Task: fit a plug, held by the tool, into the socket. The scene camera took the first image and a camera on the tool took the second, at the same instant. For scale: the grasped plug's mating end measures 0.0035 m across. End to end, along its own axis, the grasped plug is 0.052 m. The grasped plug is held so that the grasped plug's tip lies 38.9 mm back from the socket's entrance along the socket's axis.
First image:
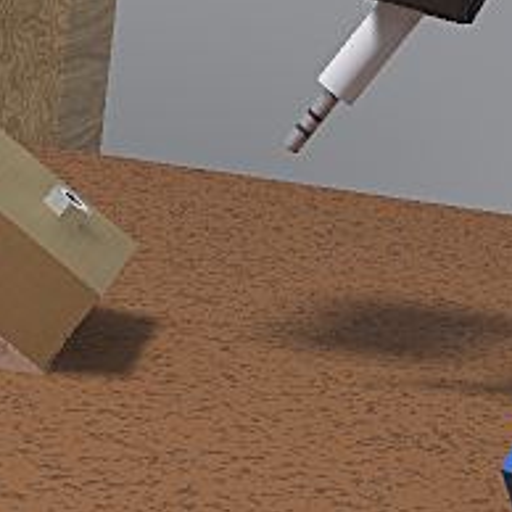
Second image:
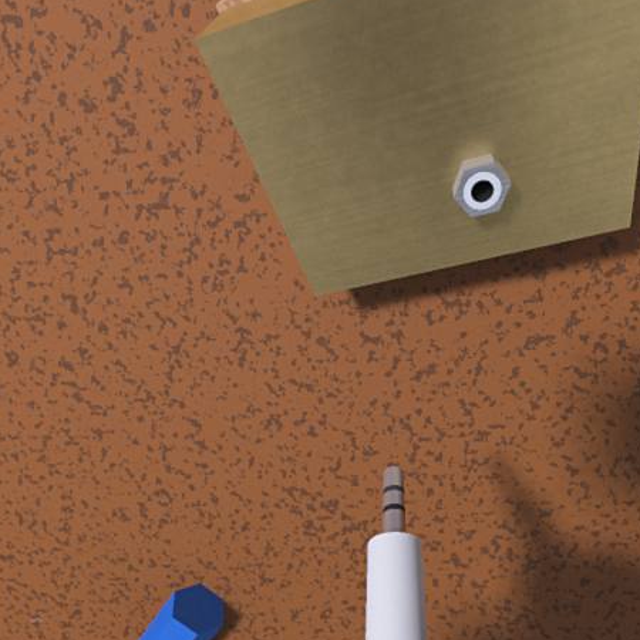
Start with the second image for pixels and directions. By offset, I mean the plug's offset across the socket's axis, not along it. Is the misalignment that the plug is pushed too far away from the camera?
Yes
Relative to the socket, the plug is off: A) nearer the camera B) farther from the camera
B
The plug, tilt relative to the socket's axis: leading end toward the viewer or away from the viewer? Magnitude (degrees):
2 degrees away
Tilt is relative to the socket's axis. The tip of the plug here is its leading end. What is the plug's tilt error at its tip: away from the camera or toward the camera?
The tip is off by 2° away from the camera.
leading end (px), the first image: (288, 149)
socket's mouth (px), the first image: (73, 199)
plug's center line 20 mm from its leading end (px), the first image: (353, 68)
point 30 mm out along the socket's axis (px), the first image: (169, 85)
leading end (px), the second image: (393, 470)
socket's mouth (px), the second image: (482, 191)
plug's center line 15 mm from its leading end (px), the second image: (395, 551)
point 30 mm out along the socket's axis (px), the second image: (507, 295)
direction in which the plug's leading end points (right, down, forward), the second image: [-0.02, -0.75, 0.67]
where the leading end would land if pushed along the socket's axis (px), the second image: (394, 324)
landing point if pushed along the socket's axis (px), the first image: (159, 299)
